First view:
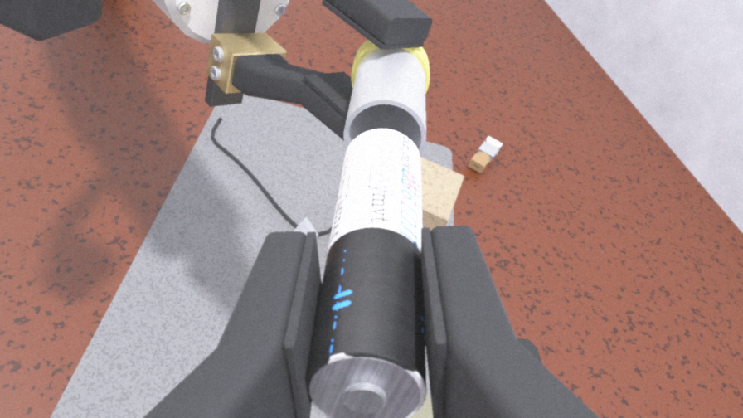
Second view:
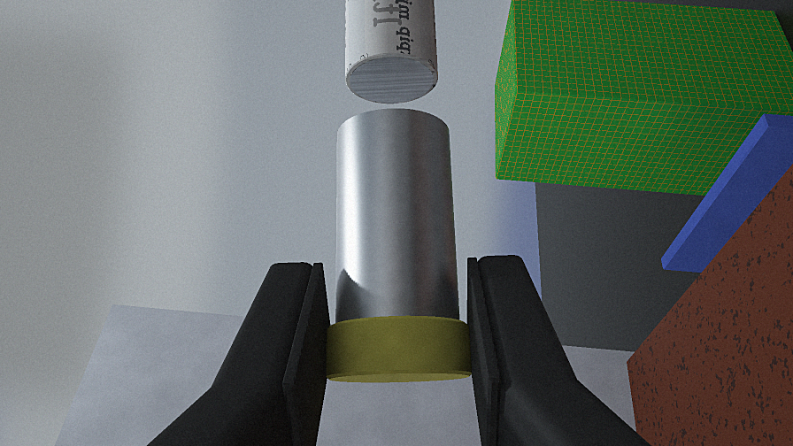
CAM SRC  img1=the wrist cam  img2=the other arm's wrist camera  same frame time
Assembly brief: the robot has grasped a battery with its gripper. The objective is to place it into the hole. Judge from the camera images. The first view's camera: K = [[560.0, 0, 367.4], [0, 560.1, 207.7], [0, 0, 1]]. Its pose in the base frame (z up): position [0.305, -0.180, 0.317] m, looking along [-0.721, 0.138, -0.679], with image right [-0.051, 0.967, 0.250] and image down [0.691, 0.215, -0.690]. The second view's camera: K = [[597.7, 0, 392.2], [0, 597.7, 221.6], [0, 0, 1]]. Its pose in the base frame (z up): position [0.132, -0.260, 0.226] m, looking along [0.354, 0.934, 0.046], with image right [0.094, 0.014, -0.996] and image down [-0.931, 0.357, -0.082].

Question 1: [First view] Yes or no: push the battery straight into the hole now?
Yes. It's lined up and straight, so slide it straight in.

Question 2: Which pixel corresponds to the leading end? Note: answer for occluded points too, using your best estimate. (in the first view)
(382, 161)

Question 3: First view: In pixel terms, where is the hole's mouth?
(384, 137)

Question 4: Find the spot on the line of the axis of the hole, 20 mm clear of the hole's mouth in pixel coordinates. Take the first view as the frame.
(380, 180)

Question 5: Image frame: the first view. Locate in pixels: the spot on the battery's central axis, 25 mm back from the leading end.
(377, 226)

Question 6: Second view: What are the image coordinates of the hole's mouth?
(393, 135)

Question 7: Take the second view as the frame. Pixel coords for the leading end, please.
(391, 81)

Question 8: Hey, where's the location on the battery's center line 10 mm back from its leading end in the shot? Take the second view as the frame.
(390, 38)

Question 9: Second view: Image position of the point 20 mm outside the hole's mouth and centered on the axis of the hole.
(391, 45)

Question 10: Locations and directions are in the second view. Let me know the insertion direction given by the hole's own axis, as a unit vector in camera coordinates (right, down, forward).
[0.02, 0.95, -0.31]

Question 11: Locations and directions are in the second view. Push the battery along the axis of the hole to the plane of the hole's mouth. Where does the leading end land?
(392, 135)

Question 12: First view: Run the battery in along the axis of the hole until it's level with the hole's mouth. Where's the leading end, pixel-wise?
(384, 137)
